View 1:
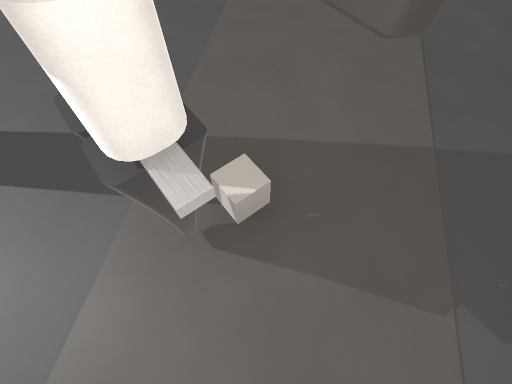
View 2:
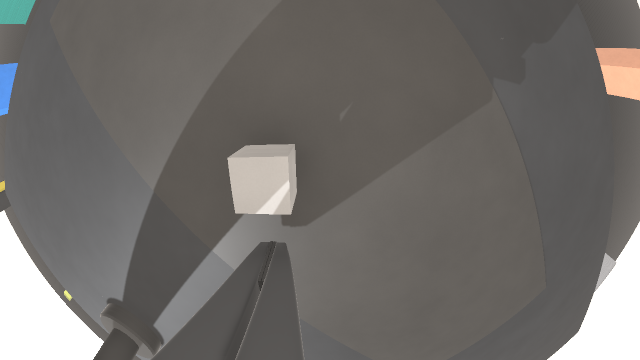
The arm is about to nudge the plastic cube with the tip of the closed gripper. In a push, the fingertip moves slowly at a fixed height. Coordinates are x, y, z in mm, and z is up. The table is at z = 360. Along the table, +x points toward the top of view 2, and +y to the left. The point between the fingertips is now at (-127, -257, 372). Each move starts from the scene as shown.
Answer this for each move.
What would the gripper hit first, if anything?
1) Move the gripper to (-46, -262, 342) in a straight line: The plastic cube
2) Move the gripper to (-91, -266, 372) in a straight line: The plastic cube
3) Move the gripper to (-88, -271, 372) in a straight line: The plastic cube
